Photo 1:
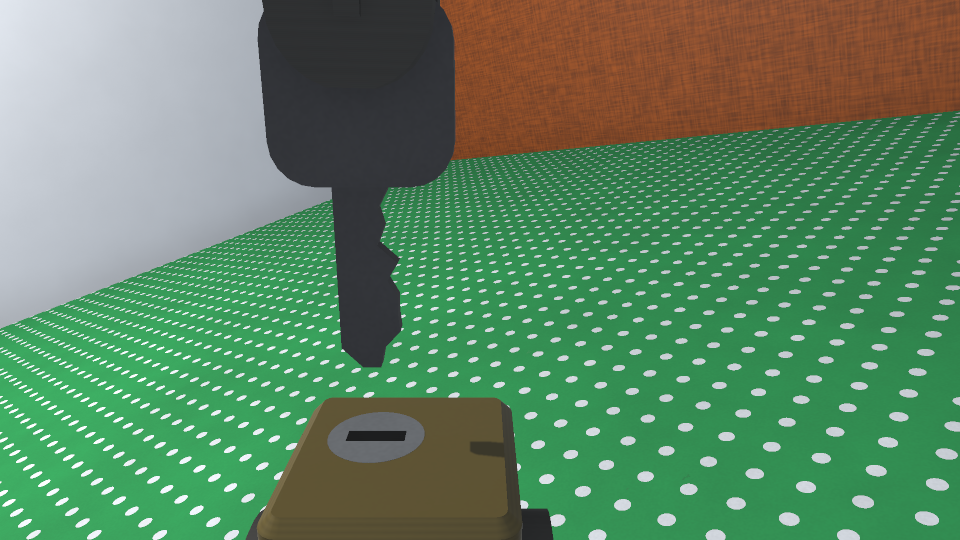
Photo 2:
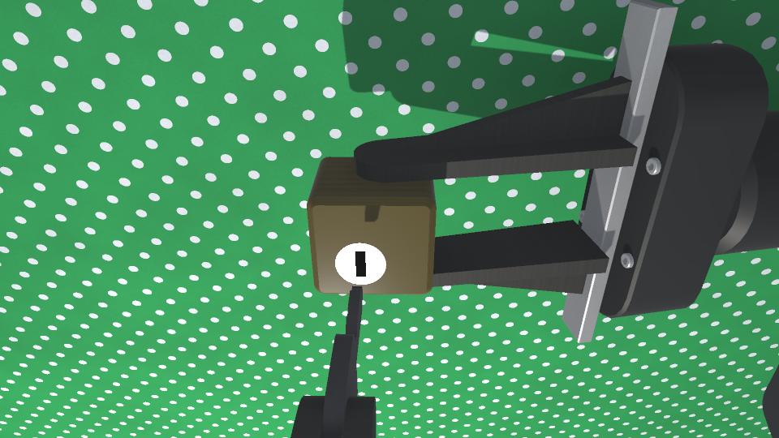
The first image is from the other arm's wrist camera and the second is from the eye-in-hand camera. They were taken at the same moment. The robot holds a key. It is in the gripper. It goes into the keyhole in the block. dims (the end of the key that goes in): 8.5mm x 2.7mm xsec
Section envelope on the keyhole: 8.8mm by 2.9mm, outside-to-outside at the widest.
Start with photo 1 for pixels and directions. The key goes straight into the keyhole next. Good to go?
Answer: Yes. It's lined up and straight, so guide it straight in.
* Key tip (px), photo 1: [373, 363]
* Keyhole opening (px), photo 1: [376, 435]
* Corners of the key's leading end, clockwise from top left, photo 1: [366, 360], [383, 360], [381, 367], [363, 367]
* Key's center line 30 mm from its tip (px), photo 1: [363, 156]
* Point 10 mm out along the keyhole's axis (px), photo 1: [373, 375]
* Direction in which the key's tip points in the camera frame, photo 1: [0.00, 0.96, 0.27]
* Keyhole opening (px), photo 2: [360, 264]
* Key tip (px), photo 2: [357, 290]
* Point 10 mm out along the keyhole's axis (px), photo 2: [358, 286]
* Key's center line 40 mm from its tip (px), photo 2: [341, 415]
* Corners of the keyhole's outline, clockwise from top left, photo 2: [354, 251], [365, 251], [366, 276], [356, 276]
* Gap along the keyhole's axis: 12 mm
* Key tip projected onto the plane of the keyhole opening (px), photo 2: [360, 263]
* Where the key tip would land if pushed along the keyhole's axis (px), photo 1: [377, 435]

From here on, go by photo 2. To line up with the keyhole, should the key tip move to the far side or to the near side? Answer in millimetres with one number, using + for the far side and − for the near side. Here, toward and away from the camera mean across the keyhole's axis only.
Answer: 0
